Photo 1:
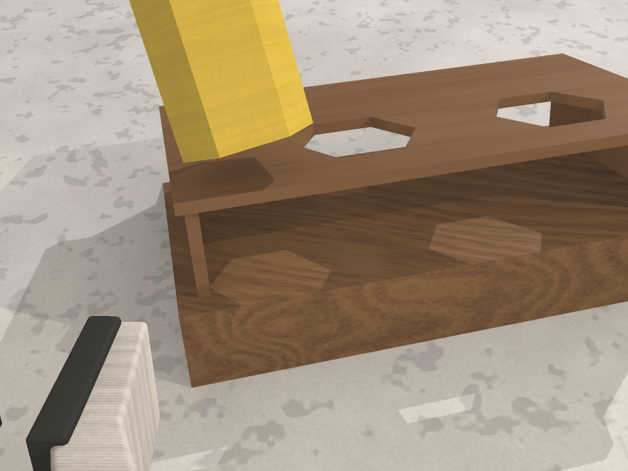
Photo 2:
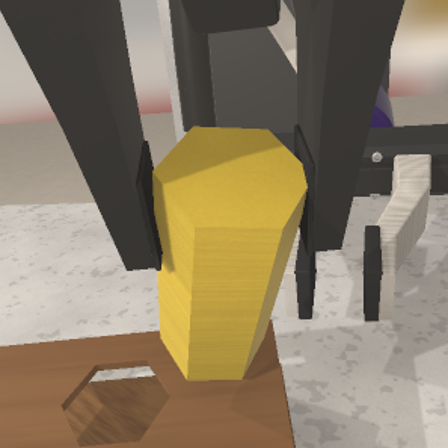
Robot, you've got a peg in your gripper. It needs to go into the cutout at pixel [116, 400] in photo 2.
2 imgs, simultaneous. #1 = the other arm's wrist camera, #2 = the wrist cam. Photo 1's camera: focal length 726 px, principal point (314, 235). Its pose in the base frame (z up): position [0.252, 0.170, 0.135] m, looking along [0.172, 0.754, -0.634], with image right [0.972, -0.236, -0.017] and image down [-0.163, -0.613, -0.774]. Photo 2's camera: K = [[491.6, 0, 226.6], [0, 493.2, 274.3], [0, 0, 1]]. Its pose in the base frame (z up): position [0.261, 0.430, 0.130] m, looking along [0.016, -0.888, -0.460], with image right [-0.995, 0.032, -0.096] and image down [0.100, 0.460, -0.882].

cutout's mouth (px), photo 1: (356, 136)
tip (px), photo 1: (248, 142)
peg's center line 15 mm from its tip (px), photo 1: (228, 77)
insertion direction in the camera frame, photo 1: [0.07, 0.89, 0.45]
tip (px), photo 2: (212, 337)
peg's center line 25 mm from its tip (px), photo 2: (219, 290)
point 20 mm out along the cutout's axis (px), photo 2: (97, 354)
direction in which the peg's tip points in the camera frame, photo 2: [-0.09, 0.58, 0.81]
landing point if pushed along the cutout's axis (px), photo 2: (215, 353)
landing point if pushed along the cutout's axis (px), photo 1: (252, 171)

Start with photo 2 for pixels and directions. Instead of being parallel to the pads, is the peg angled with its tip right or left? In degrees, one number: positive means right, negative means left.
-9

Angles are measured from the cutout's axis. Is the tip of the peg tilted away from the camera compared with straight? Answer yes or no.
yes

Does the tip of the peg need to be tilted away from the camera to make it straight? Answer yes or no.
no

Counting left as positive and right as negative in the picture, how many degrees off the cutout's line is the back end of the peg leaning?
-5°

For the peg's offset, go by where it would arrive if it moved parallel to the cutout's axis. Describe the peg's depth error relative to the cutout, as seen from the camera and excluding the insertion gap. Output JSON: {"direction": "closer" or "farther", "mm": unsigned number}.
{"direction": "farther", "mm": 6.3}
